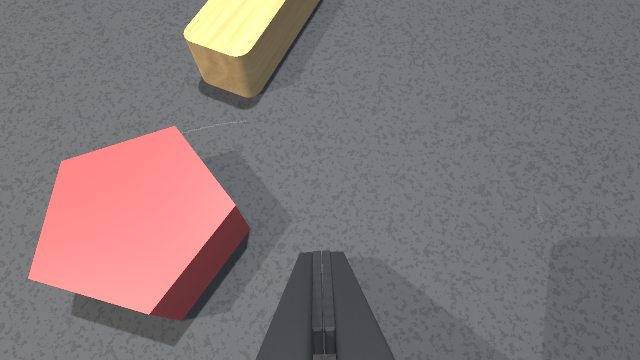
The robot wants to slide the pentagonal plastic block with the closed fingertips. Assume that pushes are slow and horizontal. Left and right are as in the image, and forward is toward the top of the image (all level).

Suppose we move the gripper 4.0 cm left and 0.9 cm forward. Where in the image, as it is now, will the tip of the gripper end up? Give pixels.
(176, 227)

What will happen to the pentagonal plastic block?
It slides along with almost no turn.

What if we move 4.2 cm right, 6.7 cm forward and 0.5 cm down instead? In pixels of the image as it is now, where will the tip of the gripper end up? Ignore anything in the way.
(440, 76)
